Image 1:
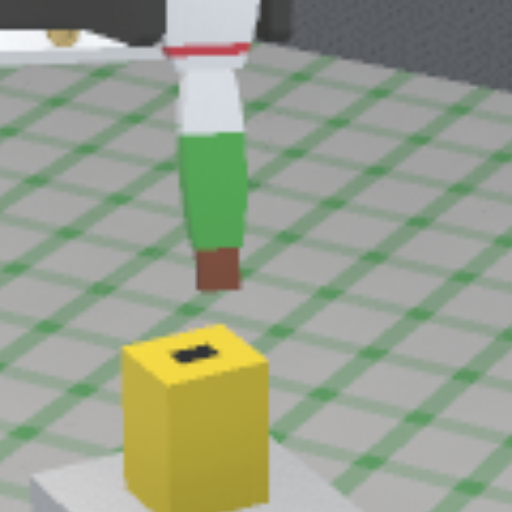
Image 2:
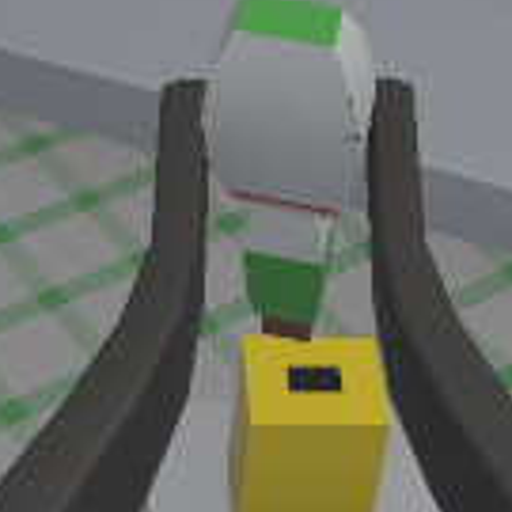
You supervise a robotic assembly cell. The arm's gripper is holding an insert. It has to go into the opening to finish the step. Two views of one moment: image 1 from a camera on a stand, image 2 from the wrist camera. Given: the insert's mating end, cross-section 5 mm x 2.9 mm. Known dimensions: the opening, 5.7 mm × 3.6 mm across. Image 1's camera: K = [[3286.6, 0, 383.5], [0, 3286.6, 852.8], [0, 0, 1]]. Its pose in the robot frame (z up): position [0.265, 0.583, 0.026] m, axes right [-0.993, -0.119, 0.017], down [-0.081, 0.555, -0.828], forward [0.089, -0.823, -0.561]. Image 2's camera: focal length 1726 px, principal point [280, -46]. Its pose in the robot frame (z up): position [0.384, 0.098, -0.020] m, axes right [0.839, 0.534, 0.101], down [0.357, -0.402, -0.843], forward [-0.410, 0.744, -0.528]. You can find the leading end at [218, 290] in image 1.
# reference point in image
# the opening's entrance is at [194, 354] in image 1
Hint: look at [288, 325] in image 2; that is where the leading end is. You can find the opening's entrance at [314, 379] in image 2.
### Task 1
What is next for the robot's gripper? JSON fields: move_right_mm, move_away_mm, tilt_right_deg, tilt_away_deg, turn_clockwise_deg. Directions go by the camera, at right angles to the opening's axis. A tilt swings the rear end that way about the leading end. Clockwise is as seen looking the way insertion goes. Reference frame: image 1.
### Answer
{"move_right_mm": -3.1, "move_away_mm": -1.8, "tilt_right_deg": 2, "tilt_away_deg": -20, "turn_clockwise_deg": -17}
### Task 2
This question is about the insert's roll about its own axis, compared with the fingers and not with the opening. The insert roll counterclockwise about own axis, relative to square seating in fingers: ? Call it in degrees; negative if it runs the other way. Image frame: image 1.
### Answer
-13
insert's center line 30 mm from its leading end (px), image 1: [205, 39]
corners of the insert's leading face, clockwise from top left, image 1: [196, 290], [236, 288], [241, 289], [201, 292]
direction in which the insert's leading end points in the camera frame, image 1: [0.04, 0.97, 0.24]
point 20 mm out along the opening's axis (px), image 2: [337, 233]
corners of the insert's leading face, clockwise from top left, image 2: [267, 308], [315, 317], [309, 344], [261, 334]
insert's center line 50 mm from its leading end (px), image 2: [289, 40]
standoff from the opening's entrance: 0.8 cm
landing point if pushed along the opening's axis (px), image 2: [280, 380]
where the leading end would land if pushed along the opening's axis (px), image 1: [219, 347]
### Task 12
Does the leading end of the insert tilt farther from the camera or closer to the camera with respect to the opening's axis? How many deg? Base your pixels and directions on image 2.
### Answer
farther, 20°
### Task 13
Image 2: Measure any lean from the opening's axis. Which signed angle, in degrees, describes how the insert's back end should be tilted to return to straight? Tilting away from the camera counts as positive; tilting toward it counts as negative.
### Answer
+20°
